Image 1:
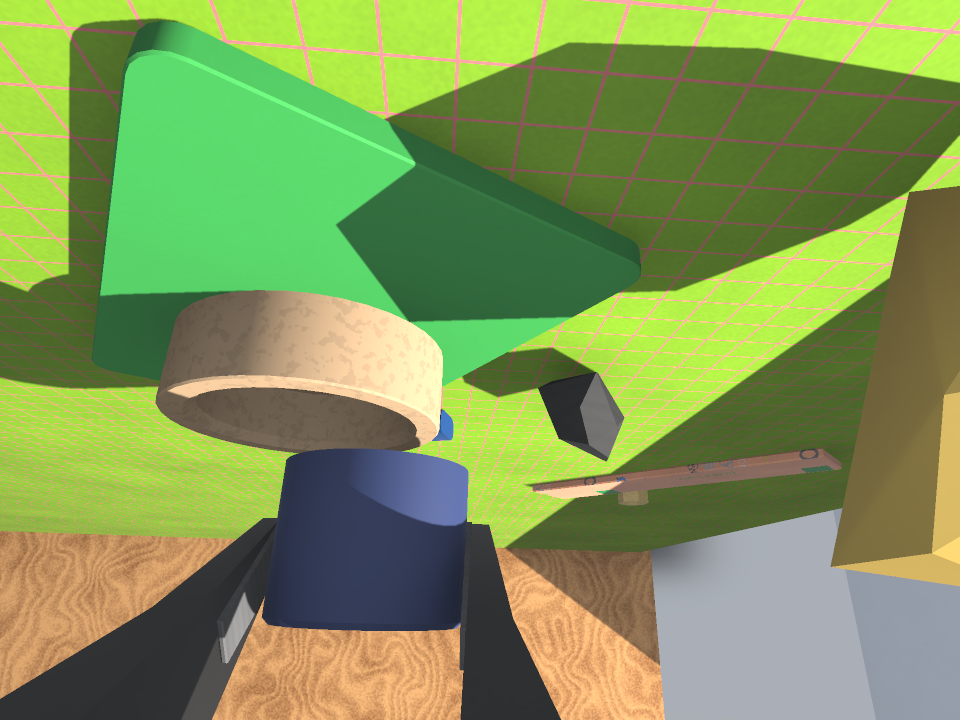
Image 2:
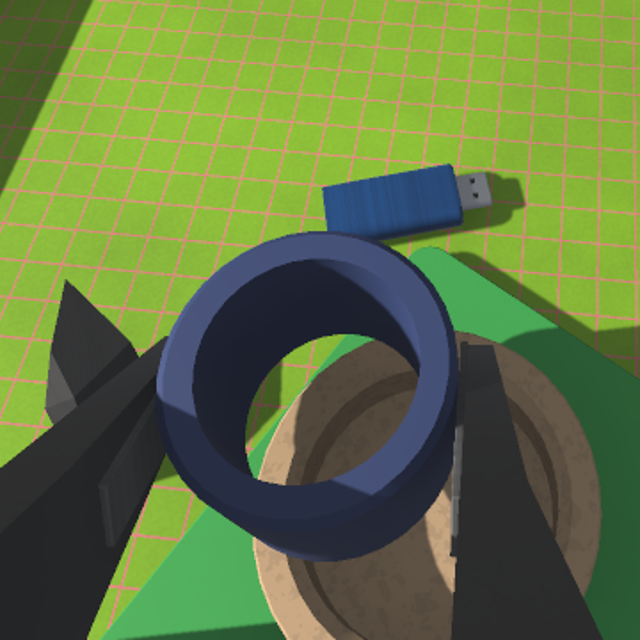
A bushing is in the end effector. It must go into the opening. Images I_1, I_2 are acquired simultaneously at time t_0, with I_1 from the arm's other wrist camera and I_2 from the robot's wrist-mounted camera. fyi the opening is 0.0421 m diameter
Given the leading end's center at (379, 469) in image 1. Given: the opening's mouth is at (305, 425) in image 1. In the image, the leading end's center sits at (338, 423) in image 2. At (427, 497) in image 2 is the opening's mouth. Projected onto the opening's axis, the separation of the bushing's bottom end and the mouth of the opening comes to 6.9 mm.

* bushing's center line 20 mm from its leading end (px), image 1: (369, 567)
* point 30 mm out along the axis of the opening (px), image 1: (282, 580)
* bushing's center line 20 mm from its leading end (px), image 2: (319, 387)
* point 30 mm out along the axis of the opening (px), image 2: (418, 456)
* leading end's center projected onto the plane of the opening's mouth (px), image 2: (343, 434)
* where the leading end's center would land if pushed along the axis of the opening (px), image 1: (382, 438)

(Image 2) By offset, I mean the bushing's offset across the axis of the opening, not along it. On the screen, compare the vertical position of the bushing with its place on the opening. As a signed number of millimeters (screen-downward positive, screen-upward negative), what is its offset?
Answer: -9.6 mm

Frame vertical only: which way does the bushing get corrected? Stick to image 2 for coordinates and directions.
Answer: Toward the bottom

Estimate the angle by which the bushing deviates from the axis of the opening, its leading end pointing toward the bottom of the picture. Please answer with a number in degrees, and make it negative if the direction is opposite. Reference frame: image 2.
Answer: 0

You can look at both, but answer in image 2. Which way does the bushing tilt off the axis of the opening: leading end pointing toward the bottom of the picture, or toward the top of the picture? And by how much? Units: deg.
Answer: 0°
